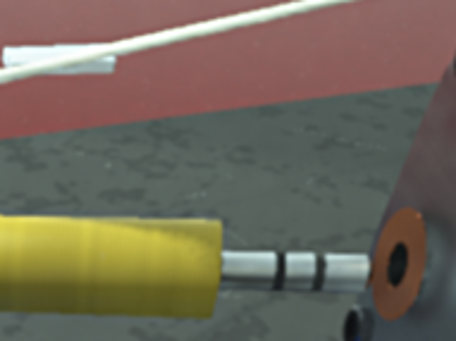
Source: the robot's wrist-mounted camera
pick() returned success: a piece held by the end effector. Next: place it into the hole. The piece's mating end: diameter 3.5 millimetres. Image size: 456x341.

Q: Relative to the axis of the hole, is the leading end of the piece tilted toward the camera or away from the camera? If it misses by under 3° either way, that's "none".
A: Toward
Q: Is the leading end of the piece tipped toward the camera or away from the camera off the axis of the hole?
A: Toward
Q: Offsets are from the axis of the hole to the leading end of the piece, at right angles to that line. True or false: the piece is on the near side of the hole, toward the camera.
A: False
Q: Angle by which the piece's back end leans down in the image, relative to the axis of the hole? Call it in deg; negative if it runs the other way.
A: 0
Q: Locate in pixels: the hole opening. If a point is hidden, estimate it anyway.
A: (397, 264)
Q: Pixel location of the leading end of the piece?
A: (368, 274)
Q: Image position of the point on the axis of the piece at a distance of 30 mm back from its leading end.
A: (47, 266)
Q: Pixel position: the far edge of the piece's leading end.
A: (364, 274)
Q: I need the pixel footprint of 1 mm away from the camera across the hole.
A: 5.2
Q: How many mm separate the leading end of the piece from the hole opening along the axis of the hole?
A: 1.5 mm
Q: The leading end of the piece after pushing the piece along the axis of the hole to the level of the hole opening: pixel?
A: (384, 275)
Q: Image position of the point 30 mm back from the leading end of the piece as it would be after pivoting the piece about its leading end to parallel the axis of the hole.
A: (47, 266)
